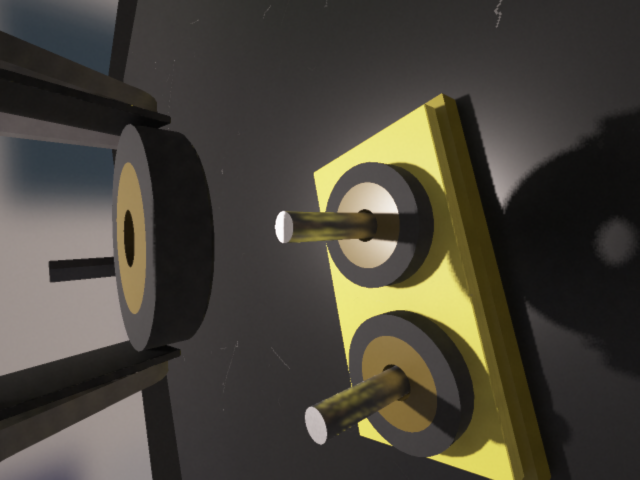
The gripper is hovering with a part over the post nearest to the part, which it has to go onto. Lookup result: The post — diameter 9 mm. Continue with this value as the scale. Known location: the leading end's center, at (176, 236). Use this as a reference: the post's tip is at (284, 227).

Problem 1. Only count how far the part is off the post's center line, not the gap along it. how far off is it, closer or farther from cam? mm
closer, 2.5 mm
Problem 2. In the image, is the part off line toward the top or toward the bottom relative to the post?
Toward the bottom
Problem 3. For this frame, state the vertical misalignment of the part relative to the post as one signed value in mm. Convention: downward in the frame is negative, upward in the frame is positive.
-1.6 mm
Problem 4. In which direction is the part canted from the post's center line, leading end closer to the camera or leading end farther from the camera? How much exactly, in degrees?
0°
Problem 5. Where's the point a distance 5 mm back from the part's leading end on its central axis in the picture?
(151, 237)
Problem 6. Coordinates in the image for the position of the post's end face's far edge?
(275, 227)
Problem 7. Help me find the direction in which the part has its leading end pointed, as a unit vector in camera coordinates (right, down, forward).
[0.76, -0.04, 0.65]
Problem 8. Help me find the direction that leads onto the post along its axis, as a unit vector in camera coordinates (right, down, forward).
[0.76, -0.04, 0.65]
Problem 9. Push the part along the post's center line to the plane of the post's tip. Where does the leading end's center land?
(289, 232)
